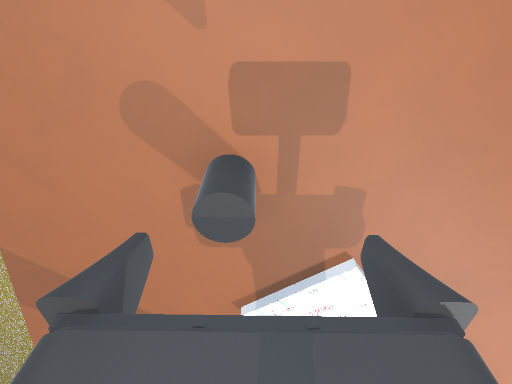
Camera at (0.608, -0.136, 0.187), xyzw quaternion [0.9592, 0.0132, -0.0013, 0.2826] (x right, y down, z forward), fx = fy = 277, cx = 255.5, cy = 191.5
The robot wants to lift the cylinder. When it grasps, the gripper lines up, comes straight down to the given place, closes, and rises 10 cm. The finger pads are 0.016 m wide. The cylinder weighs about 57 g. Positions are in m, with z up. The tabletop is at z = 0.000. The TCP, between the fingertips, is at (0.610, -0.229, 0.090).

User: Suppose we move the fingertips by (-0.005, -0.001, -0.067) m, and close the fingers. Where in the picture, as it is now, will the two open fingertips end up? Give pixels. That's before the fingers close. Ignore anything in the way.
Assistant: (177, 176) and (324, 177)

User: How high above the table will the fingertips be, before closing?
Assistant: 0.024 m

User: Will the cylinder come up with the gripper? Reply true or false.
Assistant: true

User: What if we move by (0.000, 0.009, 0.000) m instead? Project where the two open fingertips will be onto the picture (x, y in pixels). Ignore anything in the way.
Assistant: (147, 230) and (367, 232)

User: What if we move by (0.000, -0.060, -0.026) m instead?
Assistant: (180, 283) and (329, 285)

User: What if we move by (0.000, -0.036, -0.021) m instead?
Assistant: (173, 264) and (338, 266)

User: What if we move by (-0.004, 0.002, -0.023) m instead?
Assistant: (156, 212) and (341, 214)

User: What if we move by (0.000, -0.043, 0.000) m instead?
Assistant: (165, 301) and (344, 303)

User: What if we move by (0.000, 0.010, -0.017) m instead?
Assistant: (159, 206) and (356, 209)

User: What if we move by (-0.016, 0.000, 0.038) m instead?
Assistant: (71, 316) and (349, 320)

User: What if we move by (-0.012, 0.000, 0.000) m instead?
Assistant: (126, 244) and (337, 246)
